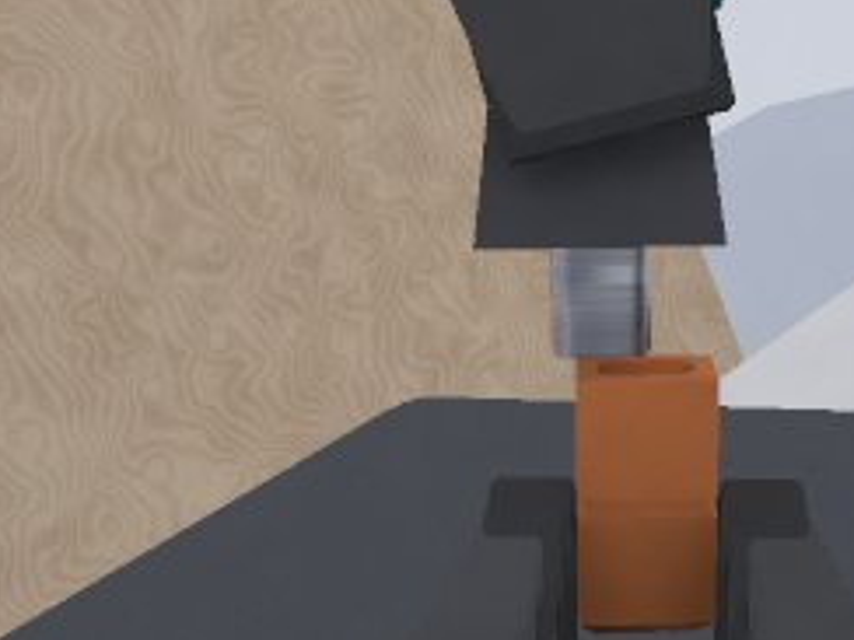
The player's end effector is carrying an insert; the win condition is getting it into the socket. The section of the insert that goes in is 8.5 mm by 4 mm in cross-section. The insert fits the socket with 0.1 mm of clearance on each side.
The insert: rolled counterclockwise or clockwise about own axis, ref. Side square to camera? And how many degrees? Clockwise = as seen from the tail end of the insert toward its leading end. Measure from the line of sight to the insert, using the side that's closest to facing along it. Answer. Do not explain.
counterclockwise, 1°

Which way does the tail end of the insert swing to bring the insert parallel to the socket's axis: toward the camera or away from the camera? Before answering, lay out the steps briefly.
If it were straight, the insert would be seen about 74° from end-on
It's seen about 82° from end-on
Its tail end leans 82 - 74 = 8° away from the camera, so its leading end points toward the camera
Answer: toward

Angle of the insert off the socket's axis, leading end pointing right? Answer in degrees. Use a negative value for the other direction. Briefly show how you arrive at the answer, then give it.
Leading end at [601, 354]
10 mm back along its center line: [599, 239]
If it were straight, that would be at [600, 241]
The difference has a component of 1.7 px left
At about 11.75 px/mm, that's 1.7 / 11.75 = 0.1 mm
Its tail end leans asin(0.1 / 10) = 1° that way, so its leading end points right
Answer: 1

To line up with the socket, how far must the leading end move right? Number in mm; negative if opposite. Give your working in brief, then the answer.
Leading end at [601, 354], socket at [645, 368]
Gap along the axis ≈ 1.2 mm
Pushed straight in, it lands at [601, 368]
Its miss has a component of 43.4 px left
Scale that way ≈ 11.54 px/mm
Offset = 43.4 / 11.54 = 3.8 mm
Answer: 3.8
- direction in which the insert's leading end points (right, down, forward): [0.01, 0.99, 0.10]
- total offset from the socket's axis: 3.8 mm
